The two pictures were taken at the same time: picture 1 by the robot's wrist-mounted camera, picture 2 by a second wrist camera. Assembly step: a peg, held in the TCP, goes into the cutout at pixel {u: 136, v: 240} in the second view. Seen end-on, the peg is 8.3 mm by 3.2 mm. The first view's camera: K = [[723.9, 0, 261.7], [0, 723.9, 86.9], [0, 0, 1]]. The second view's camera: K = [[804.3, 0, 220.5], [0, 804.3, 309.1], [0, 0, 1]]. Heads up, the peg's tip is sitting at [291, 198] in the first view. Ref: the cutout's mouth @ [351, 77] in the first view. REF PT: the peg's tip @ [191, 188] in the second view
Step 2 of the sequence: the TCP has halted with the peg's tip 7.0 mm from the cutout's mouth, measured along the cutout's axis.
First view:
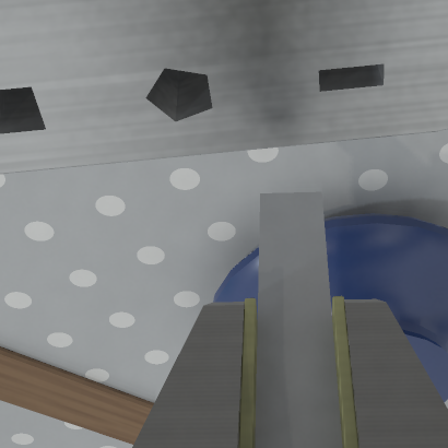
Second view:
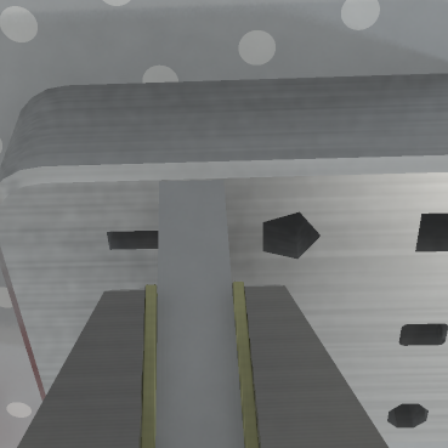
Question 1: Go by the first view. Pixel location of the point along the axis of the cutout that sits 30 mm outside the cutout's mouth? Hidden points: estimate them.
[396, 256]

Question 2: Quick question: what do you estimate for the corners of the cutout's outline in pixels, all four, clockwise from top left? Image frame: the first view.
[318, 70], [384, 63], [383, 85], [319, 91]

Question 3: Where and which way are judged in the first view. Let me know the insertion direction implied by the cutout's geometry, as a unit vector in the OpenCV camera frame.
[-0.05, -0.60, 0.80]

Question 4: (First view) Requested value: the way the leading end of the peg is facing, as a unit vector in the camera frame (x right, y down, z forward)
[0.01, -0.57, 0.82]

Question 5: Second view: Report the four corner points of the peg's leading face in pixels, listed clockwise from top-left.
[163, 182], [219, 180], [219, 194], [164, 195]

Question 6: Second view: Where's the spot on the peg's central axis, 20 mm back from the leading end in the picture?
[195, 297]

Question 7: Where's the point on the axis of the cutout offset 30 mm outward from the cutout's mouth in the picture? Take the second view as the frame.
[115, 397]

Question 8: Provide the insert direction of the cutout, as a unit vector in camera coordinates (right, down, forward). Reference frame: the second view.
[0.01, -0.70, 0.71]

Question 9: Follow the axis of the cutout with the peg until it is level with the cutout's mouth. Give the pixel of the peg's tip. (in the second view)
[193, 157]

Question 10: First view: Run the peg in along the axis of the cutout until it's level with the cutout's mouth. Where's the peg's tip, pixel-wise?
[287, 163]

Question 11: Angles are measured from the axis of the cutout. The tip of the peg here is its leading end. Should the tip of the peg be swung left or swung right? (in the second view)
It should be swung right.

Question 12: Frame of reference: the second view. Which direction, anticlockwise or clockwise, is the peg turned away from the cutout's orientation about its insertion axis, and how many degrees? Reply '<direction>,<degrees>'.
clockwise,2.4

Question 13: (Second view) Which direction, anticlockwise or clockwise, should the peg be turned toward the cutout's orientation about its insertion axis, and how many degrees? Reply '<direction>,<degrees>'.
anticlockwise,2.4

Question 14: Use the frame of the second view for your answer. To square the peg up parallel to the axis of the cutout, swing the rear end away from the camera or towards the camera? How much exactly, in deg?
1.4° towards

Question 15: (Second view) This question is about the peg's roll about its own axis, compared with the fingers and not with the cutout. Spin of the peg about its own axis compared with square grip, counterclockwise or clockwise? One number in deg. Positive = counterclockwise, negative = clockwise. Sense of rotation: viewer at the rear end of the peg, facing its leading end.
0.0

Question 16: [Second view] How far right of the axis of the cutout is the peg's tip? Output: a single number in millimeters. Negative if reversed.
7

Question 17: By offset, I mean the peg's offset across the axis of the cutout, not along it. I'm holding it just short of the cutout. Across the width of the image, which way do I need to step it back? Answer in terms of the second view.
To the left.

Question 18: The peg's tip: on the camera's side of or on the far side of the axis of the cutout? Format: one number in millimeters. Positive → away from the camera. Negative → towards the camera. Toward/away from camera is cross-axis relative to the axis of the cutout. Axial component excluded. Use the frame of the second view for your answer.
-16

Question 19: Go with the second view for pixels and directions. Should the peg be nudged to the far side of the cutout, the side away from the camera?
Yes

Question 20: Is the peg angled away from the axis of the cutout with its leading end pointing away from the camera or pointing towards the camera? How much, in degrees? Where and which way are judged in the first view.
2.2° away

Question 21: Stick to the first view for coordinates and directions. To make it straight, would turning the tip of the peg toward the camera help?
Yes

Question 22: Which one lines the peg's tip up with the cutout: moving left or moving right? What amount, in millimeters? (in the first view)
11 mm right

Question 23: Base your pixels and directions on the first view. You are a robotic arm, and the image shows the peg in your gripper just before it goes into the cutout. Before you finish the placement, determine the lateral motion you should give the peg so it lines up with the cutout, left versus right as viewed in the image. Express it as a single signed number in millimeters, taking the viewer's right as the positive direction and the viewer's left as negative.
+11 mm
